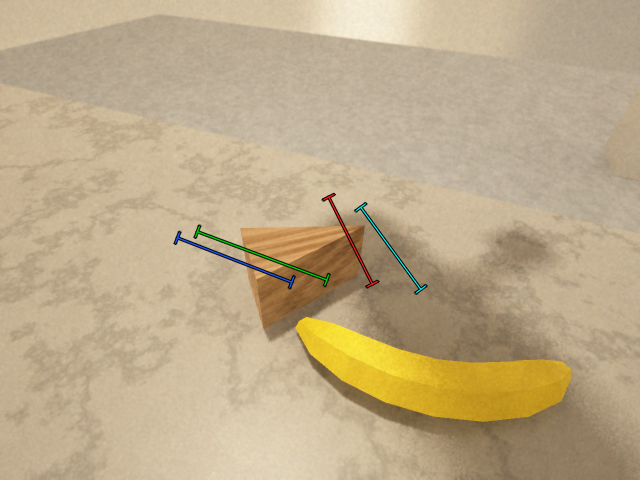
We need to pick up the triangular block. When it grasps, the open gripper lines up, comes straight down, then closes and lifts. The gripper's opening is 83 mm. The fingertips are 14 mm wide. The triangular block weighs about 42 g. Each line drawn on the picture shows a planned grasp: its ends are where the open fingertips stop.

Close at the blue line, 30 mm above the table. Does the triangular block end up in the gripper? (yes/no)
no
